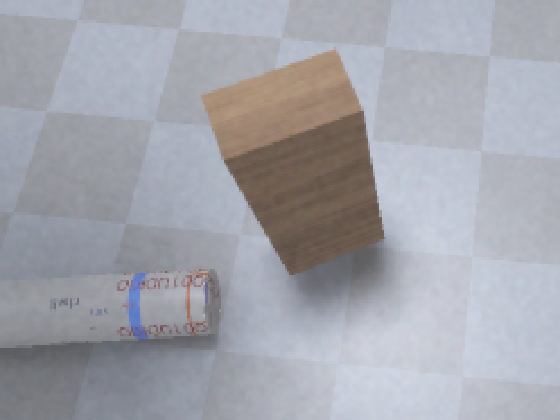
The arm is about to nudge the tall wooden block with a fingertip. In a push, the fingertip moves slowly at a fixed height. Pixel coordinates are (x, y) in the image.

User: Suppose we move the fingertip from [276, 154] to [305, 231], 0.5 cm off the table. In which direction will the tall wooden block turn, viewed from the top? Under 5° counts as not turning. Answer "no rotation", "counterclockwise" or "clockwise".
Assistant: counterclockwise
